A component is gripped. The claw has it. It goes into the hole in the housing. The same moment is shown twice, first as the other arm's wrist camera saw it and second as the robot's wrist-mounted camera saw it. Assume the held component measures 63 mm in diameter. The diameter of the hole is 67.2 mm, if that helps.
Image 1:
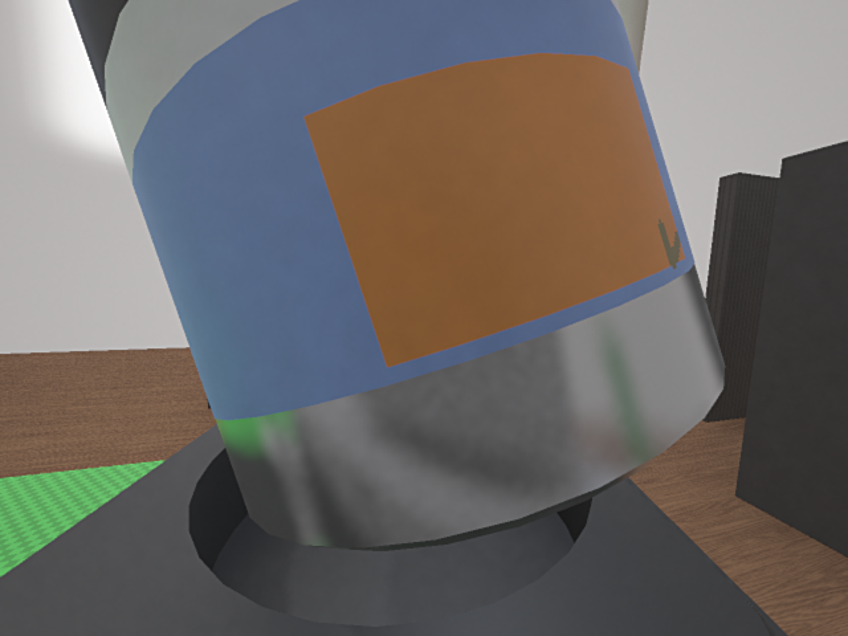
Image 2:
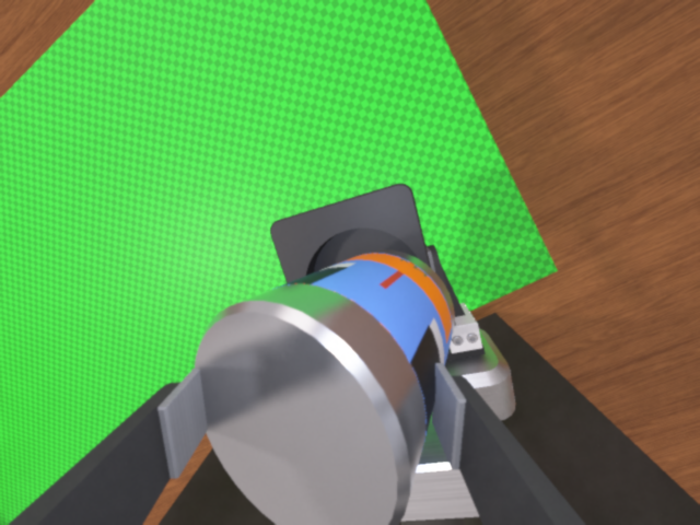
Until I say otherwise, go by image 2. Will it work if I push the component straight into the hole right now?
Not yet. Swing the component's rear end 18.2 deg right and 2.5 deg to the near side, pivoting on its leading end. Move the component 14.6 mm left and 5.1 mm to the near side. Then push it straight in.
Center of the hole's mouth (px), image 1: (399, 443)
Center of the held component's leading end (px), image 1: (465, 401)
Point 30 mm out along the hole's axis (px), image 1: (396, 290)
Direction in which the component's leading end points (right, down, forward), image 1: [0.31, 0.95, 0.03]
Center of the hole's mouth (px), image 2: (363, 289)
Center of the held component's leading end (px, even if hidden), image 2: (388, 310)
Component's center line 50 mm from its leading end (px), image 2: (341, 361)
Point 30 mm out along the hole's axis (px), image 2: (357, 309)
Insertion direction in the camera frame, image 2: [0.14, -0.20, 0.97]
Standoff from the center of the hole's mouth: 12.6 mm
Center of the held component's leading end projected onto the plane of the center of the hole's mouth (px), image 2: (388, 302)
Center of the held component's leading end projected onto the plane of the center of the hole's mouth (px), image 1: (464, 475)
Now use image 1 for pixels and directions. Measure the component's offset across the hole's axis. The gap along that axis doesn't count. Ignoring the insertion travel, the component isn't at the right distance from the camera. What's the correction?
Move it farther from the camera.
